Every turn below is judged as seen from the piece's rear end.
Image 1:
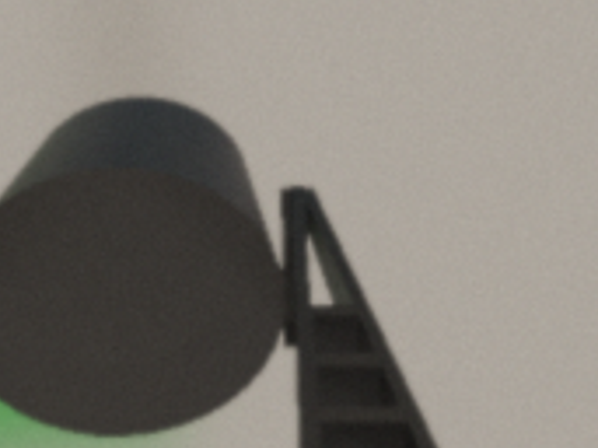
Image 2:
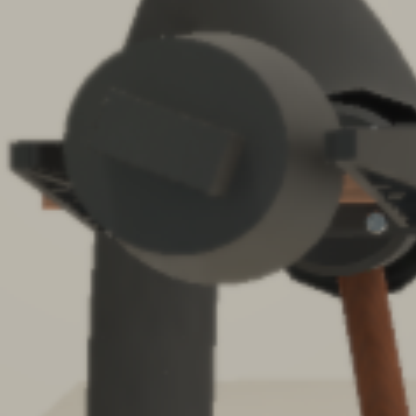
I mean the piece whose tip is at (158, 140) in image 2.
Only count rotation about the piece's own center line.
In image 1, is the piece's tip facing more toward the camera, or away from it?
Away

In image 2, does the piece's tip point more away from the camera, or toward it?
Toward

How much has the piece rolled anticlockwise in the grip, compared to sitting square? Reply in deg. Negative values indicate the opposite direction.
21
